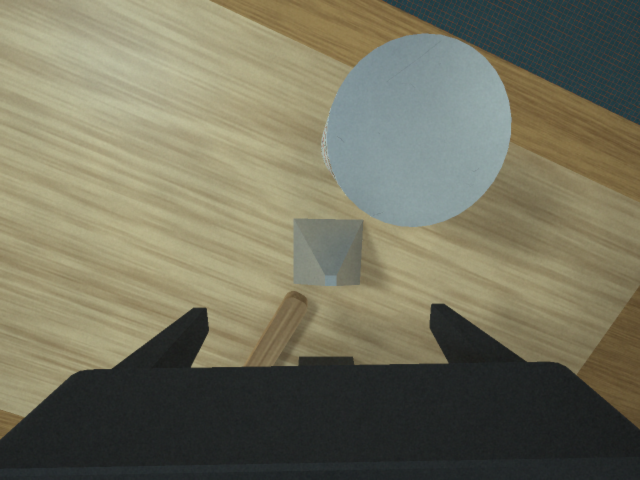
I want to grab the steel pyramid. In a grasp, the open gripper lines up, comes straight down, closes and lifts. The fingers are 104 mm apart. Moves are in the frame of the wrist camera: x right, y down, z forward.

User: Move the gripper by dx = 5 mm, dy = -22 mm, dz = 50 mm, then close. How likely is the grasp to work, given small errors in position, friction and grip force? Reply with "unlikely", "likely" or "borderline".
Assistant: borderline

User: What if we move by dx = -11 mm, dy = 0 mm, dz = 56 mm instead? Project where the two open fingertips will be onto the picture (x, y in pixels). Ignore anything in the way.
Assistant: [220, 298] and [384, 295]

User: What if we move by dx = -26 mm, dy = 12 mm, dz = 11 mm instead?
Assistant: [163, 337] and [371, 333]
